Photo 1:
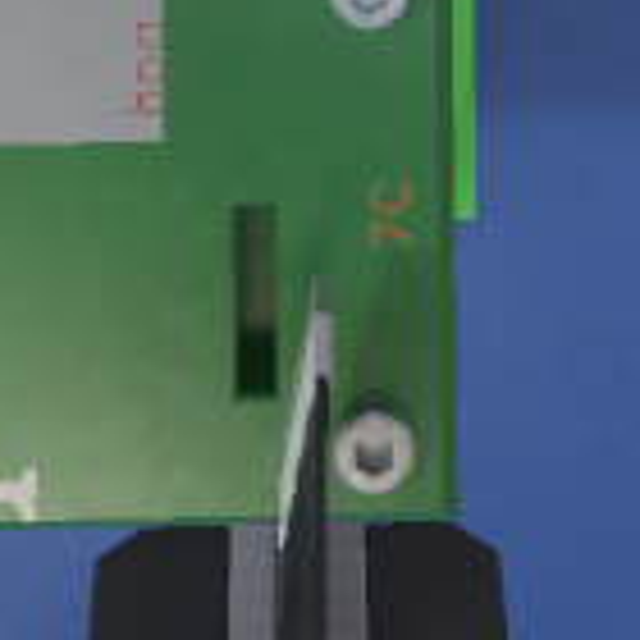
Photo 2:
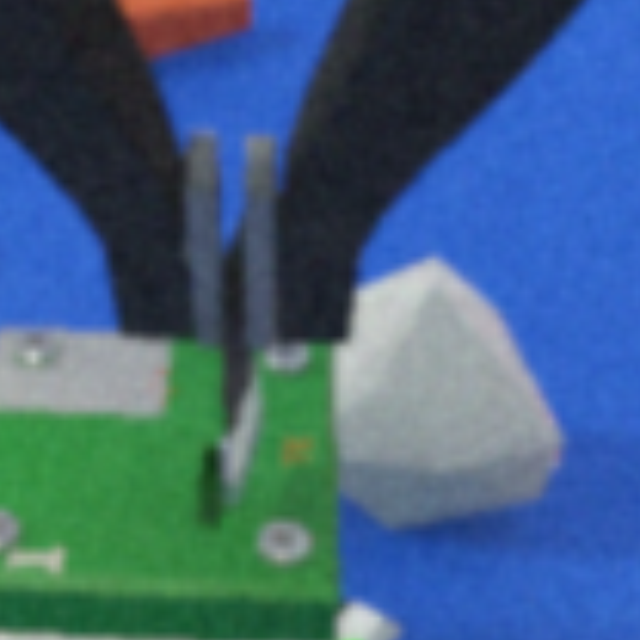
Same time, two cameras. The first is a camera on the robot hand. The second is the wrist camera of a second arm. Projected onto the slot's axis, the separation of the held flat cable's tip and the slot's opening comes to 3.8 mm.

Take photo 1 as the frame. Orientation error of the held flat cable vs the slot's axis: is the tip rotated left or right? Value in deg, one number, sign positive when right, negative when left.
1.8
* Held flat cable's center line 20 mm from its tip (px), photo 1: [302, 588]
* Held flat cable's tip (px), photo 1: [308, 356]

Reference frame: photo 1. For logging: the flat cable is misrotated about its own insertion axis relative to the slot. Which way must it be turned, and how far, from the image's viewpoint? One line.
counterclockwise 11.3 degrees

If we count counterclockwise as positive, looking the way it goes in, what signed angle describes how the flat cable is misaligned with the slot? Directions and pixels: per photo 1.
-11.3°
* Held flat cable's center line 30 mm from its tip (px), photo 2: [235, 239]
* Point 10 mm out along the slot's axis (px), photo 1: [254, 382]
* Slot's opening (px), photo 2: [212, 483]
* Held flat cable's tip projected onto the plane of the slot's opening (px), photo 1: [307, 327]
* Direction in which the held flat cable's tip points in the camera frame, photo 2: [-0.02, 0.78, 0.62]
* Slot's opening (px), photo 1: [256, 303]

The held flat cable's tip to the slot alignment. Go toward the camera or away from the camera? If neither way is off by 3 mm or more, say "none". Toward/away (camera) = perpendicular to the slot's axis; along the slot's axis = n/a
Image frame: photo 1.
none

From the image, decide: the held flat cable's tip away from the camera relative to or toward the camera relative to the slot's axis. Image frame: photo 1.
Away
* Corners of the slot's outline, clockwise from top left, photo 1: [236, 208], [274, 208], [276, 397], [237, 398]

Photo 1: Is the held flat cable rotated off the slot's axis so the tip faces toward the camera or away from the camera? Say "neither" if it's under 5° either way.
Toward

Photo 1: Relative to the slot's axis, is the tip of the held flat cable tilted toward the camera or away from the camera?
Toward
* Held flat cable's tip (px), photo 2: [244, 468]
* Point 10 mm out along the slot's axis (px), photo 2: [212, 409]
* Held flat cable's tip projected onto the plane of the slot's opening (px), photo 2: [243, 495]

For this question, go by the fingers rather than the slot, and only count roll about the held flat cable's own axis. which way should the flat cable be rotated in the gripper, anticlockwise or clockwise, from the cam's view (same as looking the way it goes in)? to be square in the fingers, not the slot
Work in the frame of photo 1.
anticlockwise

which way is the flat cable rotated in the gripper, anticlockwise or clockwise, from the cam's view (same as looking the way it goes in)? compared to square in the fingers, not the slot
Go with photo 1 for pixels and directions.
clockwise
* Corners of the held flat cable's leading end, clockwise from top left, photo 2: [250, 428], [260, 430], [237, 509], [226, 507]
